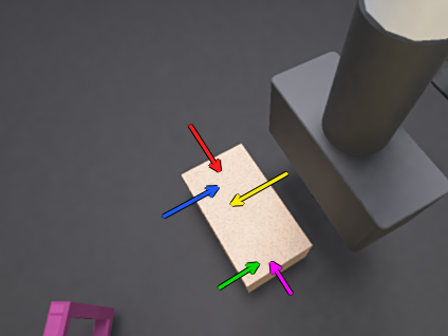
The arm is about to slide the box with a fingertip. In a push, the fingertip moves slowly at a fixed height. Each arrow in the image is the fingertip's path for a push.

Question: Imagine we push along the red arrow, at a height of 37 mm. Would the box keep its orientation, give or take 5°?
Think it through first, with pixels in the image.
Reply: The push goes from [190, 125] to [219, 170].
In the image, it goes mostly down.
The center of mass is at [244, 216]. Projected to the push's height, it's at [244, 211].
The push's line passes through the center of mass.
Pushing down, through the center of mass, slides it with almost no turn.
Answer: Yes.
